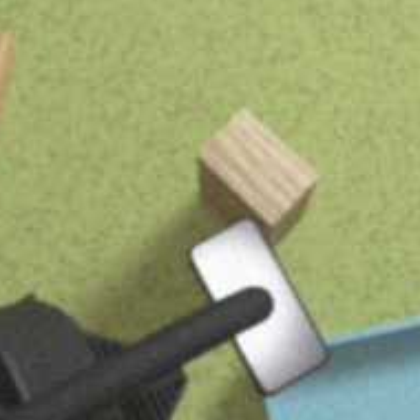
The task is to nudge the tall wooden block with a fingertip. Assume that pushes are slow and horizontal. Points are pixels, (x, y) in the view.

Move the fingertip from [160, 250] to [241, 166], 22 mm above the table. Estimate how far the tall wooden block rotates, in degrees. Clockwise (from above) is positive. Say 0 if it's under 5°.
47
